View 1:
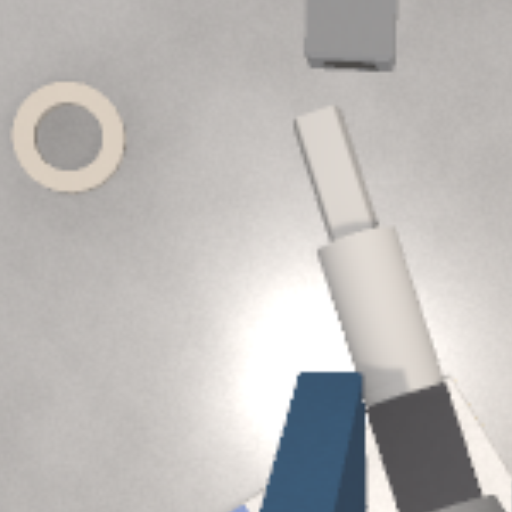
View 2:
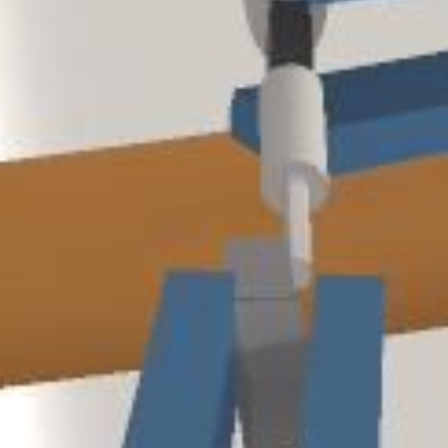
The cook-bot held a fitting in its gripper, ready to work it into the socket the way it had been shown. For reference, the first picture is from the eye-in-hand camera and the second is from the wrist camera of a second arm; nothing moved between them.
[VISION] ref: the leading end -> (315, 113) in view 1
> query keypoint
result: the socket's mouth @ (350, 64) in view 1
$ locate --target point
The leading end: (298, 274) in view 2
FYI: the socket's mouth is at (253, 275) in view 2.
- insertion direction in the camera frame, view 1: [0.04, -1.00, -0.01]
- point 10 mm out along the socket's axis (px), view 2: (244, 226)
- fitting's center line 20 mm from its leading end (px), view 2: (291, 119)
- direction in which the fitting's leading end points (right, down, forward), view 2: [0.05, 0.76, -0.65]
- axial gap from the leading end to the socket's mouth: 5.0 mm
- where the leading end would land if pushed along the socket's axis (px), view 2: (304, 299)
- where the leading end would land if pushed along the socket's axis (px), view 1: (317, 51)
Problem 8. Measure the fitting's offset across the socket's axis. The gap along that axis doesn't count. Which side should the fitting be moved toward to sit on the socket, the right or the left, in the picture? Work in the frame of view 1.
right
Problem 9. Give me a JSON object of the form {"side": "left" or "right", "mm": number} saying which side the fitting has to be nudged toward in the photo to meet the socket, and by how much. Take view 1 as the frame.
{"side": "right", "mm": 2.6}
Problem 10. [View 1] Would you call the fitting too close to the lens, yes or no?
Yes
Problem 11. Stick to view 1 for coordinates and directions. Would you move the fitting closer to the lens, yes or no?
No
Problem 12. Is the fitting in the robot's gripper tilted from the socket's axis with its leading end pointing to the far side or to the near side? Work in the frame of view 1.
far side
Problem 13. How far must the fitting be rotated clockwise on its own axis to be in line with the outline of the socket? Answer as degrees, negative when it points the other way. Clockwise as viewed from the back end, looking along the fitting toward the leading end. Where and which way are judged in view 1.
2.9
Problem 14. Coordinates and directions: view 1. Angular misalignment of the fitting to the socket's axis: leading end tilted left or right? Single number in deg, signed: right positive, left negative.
-19.7
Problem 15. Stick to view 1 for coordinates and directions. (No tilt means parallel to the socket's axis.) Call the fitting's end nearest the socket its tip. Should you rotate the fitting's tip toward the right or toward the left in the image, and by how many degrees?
Toward the right, 19.7°
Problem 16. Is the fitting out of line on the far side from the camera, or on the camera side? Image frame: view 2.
On the far side from the camera, 3.1 mm.
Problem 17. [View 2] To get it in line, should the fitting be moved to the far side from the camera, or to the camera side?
To the camera side, 3.1 mm.
